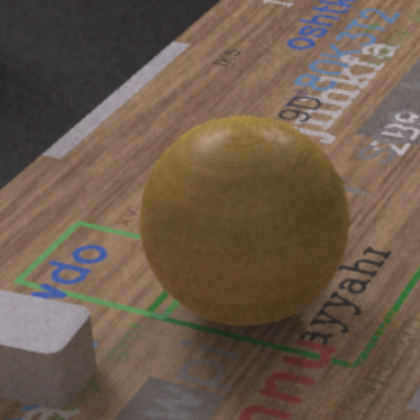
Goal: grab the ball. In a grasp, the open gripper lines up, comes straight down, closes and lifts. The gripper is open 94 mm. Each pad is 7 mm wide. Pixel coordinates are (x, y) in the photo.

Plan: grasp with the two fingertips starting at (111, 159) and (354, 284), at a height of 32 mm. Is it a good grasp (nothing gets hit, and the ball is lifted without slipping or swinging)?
Yes.
